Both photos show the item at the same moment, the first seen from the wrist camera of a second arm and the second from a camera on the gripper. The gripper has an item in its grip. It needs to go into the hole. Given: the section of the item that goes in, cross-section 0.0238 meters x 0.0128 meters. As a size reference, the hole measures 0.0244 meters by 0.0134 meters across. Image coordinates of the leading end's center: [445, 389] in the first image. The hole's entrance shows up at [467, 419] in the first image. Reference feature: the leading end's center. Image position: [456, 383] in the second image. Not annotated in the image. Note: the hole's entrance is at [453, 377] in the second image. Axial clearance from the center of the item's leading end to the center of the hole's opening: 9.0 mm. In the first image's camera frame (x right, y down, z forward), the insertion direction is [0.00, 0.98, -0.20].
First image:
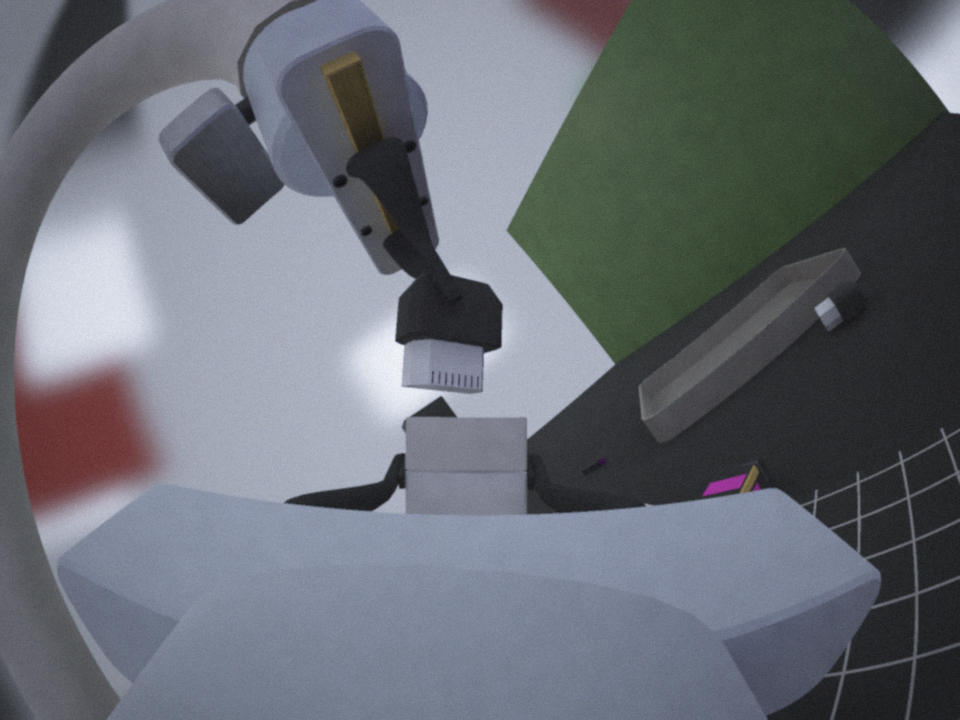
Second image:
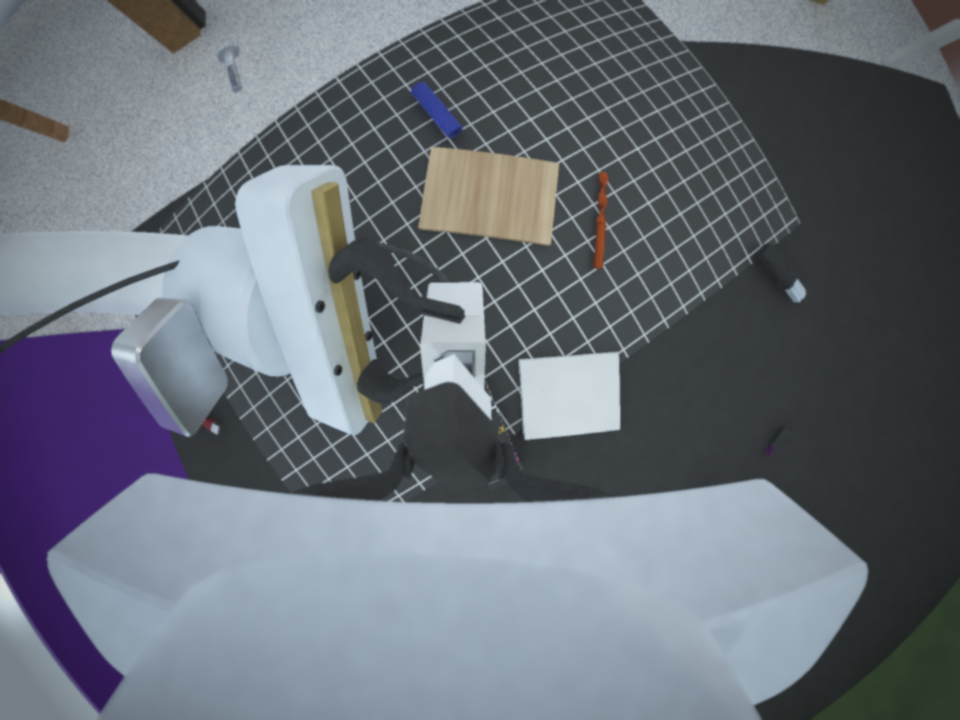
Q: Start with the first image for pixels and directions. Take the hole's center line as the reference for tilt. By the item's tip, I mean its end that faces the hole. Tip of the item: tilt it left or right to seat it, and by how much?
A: Right by 2°
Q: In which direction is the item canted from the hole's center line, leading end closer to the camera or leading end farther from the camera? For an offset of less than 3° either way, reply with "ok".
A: ok
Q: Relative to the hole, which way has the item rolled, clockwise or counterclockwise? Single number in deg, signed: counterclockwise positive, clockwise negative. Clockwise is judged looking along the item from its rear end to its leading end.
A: 30
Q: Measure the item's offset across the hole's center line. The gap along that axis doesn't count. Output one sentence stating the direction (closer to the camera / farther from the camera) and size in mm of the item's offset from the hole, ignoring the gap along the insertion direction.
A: The item is 1.5 mm farther from the camera.
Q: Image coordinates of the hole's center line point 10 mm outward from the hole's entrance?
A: [467, 385]
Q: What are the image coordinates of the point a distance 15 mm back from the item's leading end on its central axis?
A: [448, 340]
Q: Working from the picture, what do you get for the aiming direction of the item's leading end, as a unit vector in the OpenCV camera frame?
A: [-0.04, 0.98, -0.18]
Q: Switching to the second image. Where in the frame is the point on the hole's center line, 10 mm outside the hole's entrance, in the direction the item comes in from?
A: [453, 398]
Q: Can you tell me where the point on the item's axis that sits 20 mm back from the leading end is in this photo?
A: [454, 433]
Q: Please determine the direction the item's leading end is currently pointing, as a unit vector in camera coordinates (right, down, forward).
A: [-0.01, -0.71, 0.70]
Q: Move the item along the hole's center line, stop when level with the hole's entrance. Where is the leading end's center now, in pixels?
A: [456, 364]
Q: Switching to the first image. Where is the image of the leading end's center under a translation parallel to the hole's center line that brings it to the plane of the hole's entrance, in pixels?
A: [445, 419]
